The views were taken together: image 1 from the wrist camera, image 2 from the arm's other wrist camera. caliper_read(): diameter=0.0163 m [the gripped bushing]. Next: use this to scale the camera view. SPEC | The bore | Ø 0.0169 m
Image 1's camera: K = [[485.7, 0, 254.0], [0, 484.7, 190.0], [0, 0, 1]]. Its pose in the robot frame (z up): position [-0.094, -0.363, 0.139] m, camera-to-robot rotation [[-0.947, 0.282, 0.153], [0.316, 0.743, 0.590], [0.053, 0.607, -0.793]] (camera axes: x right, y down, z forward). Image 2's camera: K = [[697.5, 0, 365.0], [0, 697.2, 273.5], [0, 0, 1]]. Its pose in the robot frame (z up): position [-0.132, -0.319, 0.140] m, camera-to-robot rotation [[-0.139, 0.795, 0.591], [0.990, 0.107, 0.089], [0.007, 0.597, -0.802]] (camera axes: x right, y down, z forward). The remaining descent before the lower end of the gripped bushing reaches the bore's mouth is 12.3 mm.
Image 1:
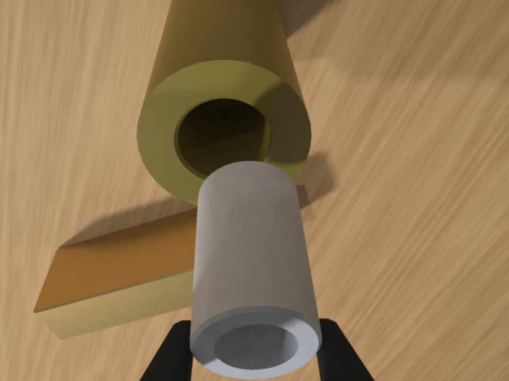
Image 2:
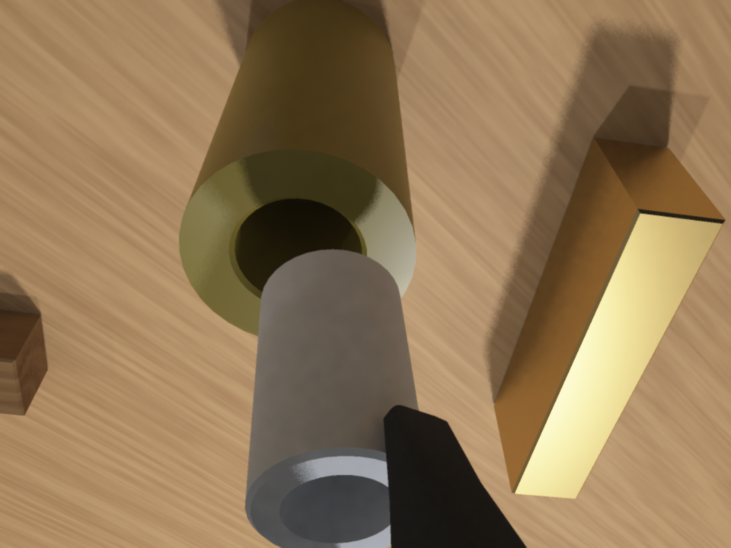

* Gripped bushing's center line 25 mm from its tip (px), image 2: (338, 491)
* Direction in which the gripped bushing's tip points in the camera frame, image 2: [-0.07, -0.62, 0.78]
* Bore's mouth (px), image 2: (298, 256)

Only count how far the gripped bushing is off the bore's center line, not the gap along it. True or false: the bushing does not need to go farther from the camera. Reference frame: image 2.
False
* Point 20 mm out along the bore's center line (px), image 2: (285, 362)

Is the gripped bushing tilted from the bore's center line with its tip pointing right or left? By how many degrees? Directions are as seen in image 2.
Left, 4°

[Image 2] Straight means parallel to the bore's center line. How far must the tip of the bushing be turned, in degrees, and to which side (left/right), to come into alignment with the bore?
4 degrees, right

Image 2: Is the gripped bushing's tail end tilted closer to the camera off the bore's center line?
No

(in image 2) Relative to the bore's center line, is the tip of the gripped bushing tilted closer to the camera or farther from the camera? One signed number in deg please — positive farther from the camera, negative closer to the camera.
-2
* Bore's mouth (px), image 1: (225, 142)
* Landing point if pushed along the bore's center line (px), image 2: (334, 246)
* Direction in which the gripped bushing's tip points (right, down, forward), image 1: [-0.05, -0.66, 0.75]
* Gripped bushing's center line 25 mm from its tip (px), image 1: (255, 334)

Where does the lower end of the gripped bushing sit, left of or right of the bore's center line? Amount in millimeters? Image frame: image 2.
Right, 4.6 mm

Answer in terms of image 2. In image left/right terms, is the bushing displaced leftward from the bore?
No
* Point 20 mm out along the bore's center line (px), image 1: (225, 214)
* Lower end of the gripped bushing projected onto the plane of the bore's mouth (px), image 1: (245, 158)
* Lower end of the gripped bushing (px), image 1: (248, 200)
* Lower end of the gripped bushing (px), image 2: (331, 305)
